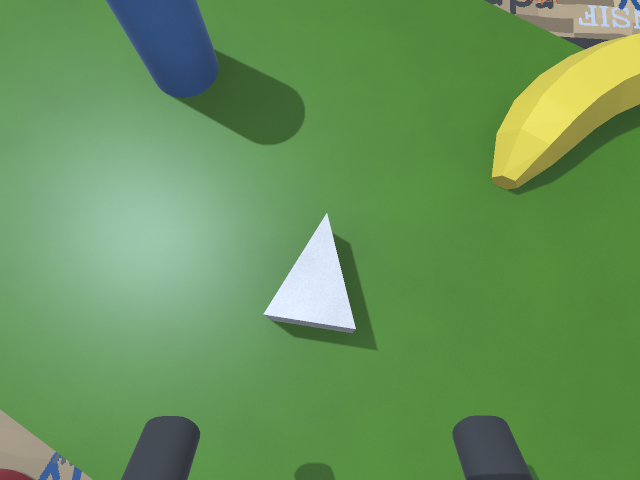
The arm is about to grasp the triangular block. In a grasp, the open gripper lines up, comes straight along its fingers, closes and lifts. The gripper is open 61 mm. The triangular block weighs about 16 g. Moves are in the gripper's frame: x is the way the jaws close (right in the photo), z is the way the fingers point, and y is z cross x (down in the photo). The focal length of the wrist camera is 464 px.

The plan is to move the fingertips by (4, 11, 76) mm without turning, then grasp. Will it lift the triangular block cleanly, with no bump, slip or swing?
Yes.

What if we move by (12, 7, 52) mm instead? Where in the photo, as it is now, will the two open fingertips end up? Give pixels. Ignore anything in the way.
(272, 326) and (446, 325)

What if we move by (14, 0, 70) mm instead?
(281, 283) and (441, 283)

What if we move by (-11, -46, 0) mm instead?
(122, 263) and (422, 261)

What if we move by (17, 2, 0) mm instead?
(271, 435) and (519, 434)

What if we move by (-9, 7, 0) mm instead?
(170, 449) and (413, 449)

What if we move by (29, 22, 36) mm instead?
(320, 393) and (503, 392)
